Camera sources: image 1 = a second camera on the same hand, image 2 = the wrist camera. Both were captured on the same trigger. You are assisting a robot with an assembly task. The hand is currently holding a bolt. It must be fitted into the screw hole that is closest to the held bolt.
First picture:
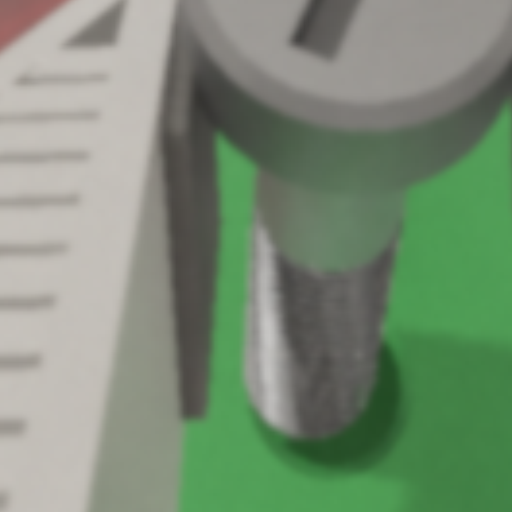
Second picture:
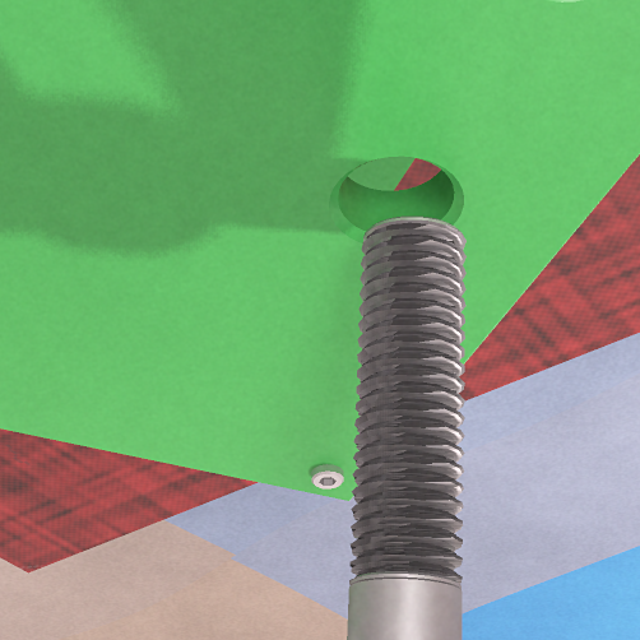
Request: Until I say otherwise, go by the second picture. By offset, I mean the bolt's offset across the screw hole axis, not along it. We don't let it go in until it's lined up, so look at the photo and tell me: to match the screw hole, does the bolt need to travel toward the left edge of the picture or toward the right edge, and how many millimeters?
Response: Toward the left edge, 1.4 mm
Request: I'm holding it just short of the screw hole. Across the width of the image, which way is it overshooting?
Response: To the right.
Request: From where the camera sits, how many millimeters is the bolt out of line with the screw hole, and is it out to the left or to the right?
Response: 1.4 mm, to the right
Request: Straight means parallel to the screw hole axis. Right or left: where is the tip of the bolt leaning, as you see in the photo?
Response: right
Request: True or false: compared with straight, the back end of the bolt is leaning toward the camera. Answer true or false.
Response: false
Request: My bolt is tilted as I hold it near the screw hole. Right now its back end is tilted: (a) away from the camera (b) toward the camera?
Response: a
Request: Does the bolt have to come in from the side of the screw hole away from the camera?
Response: Yes
